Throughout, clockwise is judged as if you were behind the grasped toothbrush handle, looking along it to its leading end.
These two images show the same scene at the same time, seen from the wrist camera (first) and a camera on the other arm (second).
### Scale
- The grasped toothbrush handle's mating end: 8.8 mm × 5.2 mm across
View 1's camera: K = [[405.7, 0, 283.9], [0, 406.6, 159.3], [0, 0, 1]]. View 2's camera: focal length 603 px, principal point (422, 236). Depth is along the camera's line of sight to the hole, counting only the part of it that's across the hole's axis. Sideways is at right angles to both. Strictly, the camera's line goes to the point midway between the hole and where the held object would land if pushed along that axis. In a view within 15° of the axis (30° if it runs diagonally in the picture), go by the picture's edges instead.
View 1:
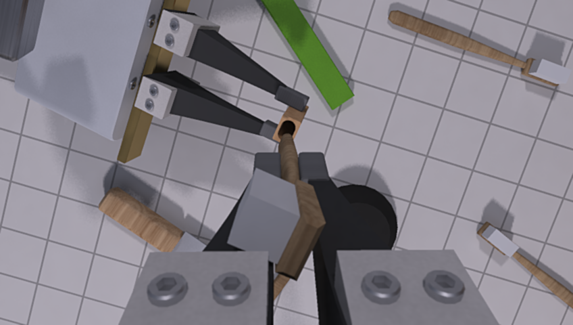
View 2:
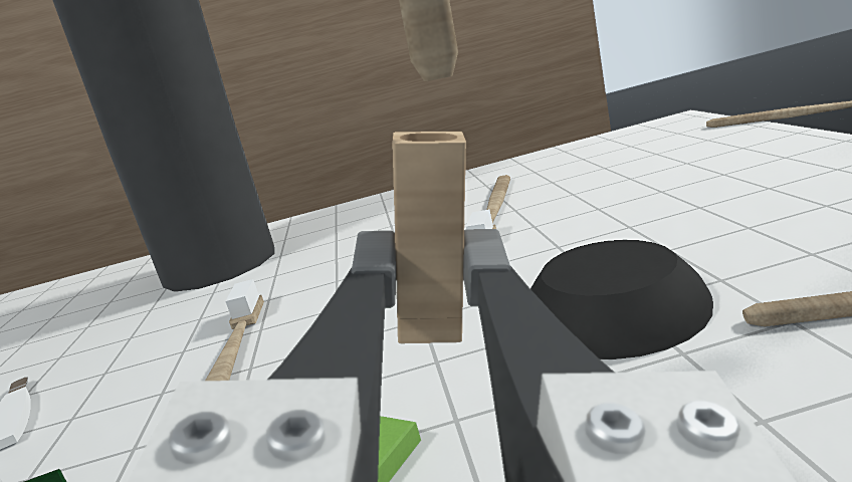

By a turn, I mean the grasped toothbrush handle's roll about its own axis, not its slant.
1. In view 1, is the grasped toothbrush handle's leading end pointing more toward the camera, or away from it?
away

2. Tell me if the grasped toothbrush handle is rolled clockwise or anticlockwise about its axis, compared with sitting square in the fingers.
clockwise
